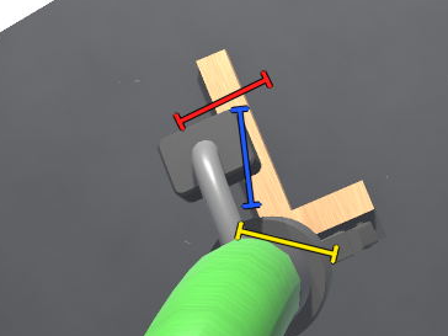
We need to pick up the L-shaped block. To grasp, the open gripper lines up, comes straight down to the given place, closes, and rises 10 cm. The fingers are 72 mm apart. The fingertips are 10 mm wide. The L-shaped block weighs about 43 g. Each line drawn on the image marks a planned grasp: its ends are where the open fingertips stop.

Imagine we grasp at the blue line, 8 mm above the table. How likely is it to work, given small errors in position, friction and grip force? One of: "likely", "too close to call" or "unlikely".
unlikely
